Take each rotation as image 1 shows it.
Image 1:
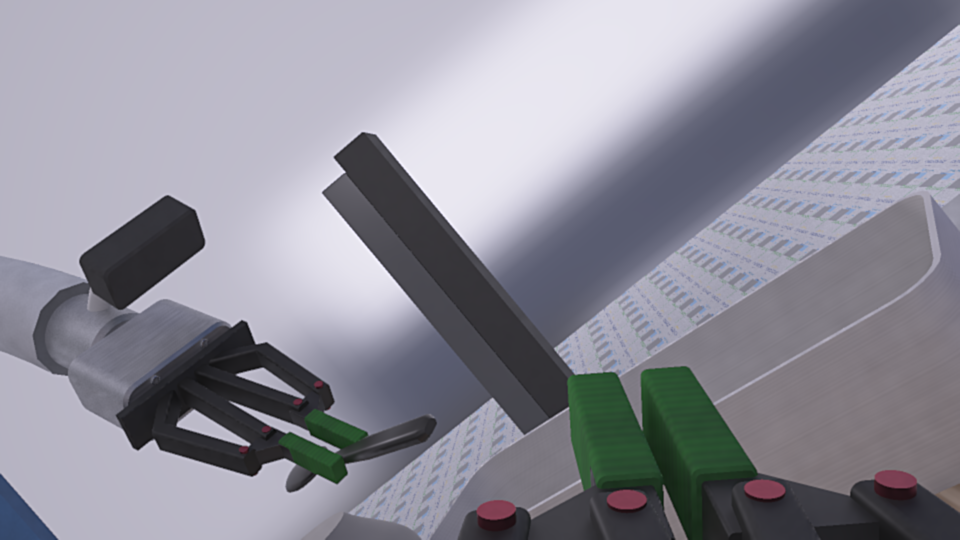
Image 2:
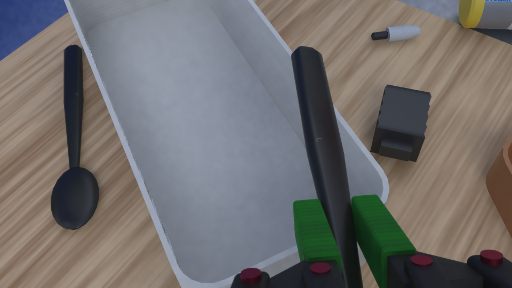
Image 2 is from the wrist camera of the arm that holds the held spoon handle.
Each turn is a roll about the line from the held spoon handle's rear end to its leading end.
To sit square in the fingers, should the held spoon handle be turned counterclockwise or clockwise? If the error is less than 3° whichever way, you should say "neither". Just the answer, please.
clockwise
